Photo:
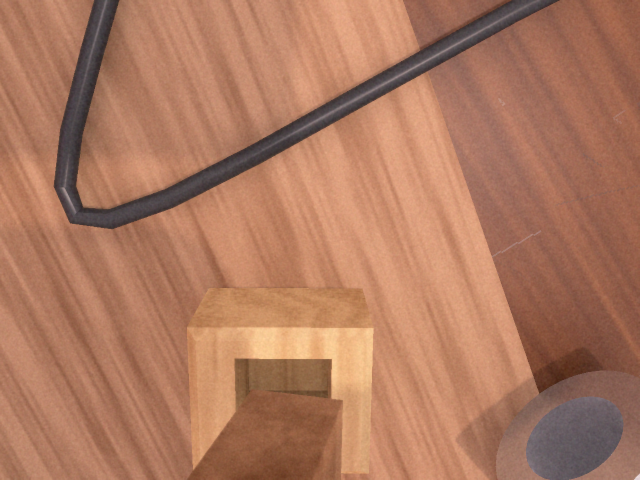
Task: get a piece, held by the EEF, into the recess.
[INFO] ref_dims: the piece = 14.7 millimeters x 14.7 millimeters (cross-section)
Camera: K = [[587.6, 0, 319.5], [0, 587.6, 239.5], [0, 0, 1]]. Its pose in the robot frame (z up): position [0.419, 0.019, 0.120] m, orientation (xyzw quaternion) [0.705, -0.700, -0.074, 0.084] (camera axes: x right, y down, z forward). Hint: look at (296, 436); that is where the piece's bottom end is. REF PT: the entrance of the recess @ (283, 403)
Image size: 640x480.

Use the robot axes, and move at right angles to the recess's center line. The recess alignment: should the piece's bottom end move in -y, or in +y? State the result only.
+y
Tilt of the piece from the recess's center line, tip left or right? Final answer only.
Right
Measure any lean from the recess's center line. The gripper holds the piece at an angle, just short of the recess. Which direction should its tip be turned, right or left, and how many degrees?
Left, 13 degrees
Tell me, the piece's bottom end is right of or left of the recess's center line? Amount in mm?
2.6 mm right
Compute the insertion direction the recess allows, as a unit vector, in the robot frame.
[0.00, 0.00, -1.00]
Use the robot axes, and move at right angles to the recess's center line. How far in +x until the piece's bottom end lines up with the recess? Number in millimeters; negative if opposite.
-0.1
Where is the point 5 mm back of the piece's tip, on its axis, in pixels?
(288, 453)
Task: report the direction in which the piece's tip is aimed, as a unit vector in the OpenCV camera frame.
[0.22, -0.21, 0.95]
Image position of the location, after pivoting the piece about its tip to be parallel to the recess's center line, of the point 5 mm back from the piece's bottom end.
(295, 454)
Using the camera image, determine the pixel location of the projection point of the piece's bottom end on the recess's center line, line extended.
(280, 436)
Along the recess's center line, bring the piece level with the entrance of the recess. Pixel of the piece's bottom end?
(298, 402)
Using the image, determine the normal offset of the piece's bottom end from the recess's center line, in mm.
2.6
